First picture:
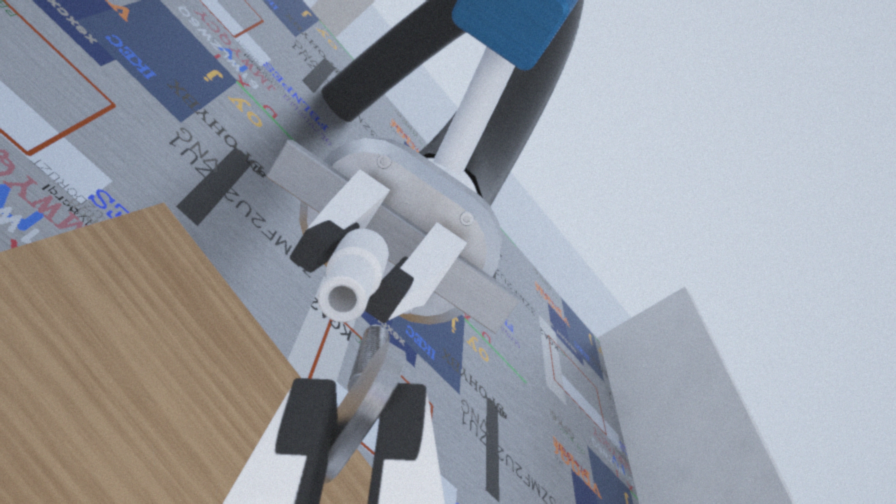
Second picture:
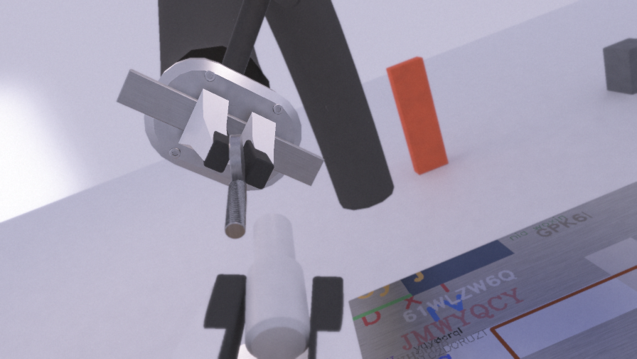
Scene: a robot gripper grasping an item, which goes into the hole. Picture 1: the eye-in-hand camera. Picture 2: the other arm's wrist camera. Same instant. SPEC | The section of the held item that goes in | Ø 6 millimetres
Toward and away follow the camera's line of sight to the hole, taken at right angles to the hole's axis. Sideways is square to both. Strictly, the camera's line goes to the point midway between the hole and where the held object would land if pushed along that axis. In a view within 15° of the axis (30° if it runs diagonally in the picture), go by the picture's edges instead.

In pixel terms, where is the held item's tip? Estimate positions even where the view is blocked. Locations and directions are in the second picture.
(235, 231)
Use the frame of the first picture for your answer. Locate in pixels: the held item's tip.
(376, 336)
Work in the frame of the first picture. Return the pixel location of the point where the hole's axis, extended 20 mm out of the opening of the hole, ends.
(325, 335)
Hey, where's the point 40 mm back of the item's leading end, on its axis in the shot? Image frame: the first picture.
(350, 434)
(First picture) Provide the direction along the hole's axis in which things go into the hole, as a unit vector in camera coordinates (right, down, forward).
[0.00, -0.27, 0.96]
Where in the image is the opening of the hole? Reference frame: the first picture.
(342, 300)
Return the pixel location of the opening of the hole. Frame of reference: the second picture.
(272, 228)
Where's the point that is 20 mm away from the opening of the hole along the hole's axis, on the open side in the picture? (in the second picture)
(270, 189)
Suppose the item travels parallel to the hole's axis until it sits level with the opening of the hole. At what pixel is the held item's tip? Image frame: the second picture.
(234, 237)
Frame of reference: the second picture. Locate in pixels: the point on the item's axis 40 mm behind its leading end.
(239, 162)
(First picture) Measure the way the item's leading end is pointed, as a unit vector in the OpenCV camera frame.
[0.00, -0.27, 0.96]
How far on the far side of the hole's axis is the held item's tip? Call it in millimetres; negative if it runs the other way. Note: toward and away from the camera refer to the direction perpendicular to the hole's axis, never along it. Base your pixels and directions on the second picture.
3
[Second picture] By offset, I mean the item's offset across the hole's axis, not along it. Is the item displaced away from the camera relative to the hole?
Yes
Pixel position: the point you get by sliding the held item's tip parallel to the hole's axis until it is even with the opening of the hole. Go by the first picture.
(377, 331)
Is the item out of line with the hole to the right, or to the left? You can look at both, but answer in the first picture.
right
